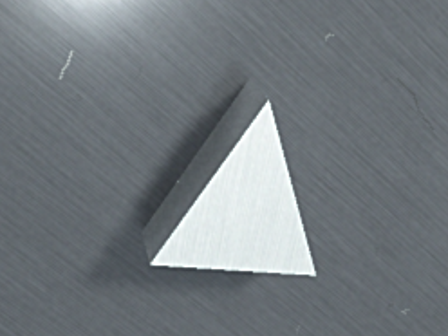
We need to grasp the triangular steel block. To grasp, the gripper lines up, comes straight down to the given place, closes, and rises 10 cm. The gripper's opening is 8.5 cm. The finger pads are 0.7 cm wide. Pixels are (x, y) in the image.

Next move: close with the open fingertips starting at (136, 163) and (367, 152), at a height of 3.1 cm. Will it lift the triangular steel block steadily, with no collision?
No
